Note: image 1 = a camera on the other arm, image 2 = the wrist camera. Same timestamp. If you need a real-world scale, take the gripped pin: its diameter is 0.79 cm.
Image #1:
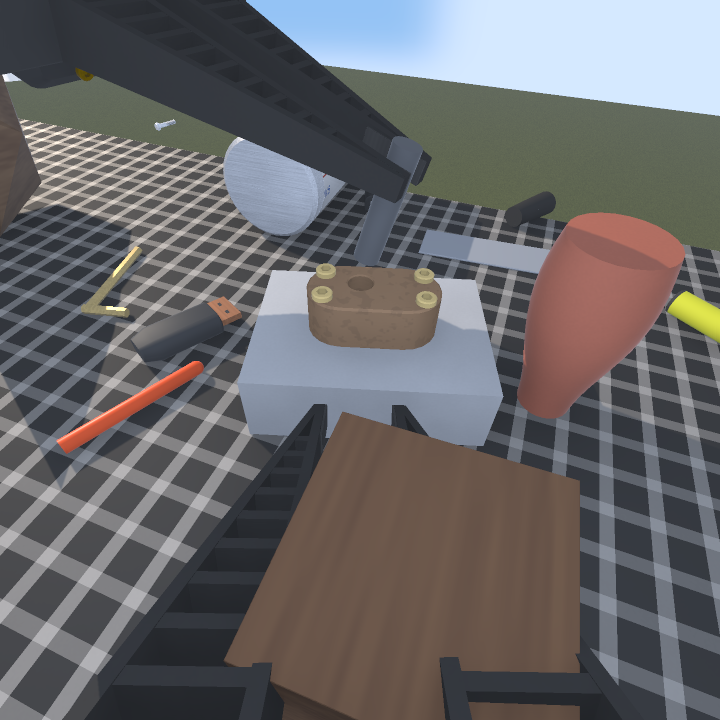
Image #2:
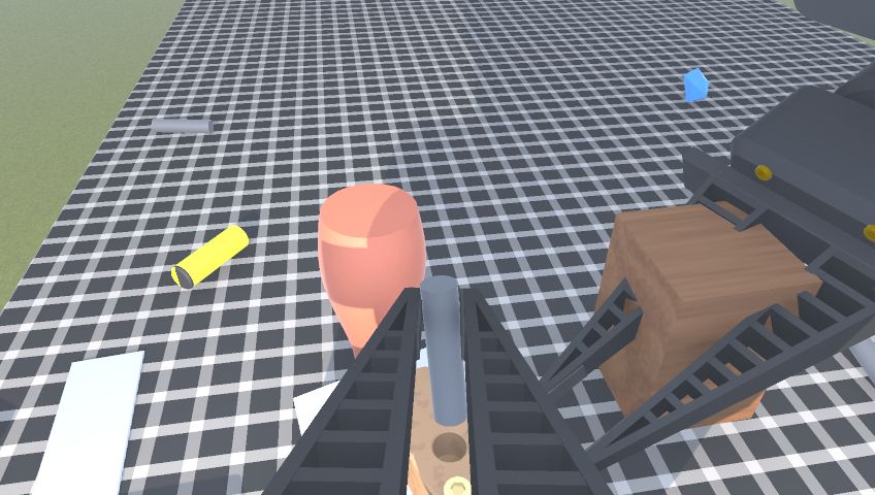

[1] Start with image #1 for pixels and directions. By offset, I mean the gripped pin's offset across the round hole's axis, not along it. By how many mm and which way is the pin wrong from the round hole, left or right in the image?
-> 1.4 mm right
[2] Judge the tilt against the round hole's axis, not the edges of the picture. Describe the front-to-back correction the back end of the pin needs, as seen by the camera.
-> Leaning away from the camera
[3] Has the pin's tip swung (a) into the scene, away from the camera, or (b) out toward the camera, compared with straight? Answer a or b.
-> a
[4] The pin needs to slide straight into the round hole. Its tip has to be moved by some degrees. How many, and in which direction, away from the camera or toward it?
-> 2.4 degrees, toward the camera.
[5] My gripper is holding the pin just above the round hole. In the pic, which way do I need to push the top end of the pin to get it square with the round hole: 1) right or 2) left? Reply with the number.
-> 2
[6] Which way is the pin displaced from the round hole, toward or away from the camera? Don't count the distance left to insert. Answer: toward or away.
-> toward
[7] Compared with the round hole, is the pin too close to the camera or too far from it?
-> Too close
